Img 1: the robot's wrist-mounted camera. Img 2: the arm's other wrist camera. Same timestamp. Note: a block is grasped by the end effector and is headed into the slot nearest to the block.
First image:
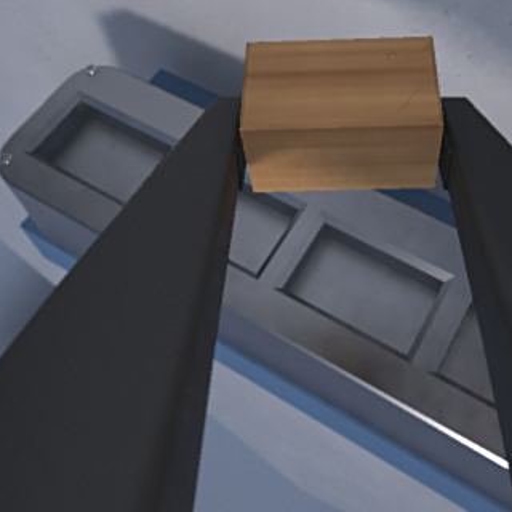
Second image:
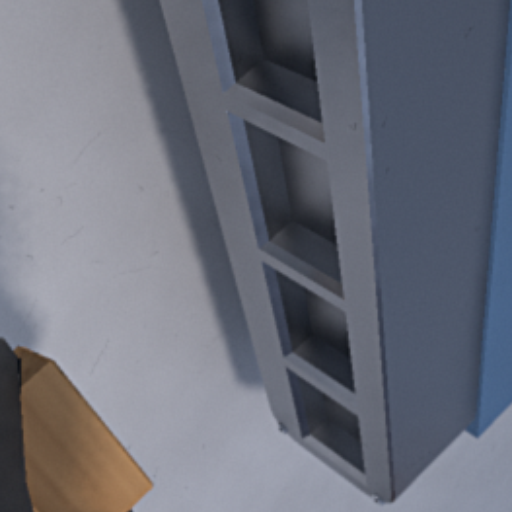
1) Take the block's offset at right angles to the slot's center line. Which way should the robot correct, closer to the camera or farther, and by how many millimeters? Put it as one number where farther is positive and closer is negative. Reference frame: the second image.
-3.9 mm
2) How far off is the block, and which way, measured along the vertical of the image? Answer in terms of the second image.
3.2 mm toward the bottom
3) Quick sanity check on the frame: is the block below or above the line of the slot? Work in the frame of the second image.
Below
